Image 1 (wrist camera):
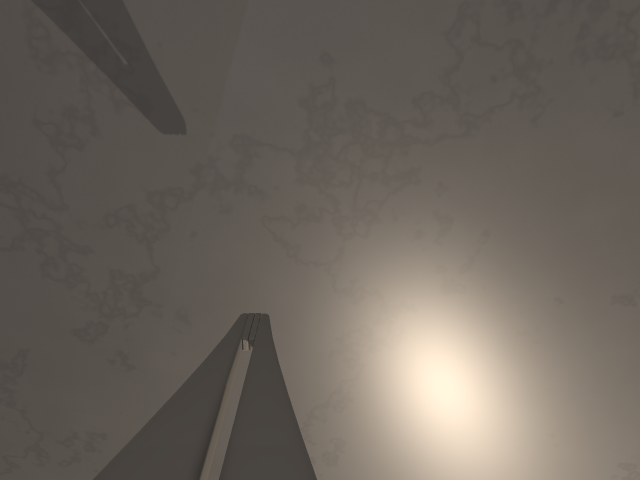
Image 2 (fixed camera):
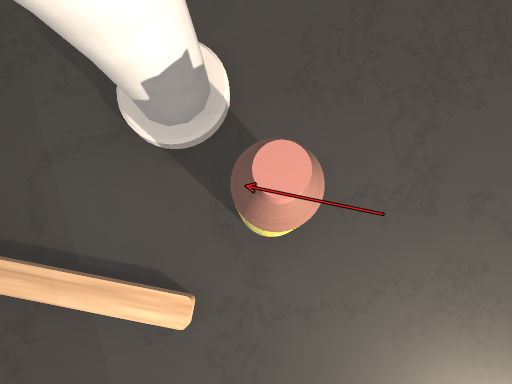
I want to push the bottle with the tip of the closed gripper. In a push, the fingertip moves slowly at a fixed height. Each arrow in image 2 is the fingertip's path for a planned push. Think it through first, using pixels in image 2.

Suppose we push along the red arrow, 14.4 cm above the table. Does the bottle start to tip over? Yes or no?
Center of mass: (274, 193)
Path: (383, 214) to (246, 186)
The push is 14.4 cm up, and the edge of the base is 2.7 cm past the center of mass.
Tipping takes table friction over about 0.2, and most tables have more.
Answer: Yes
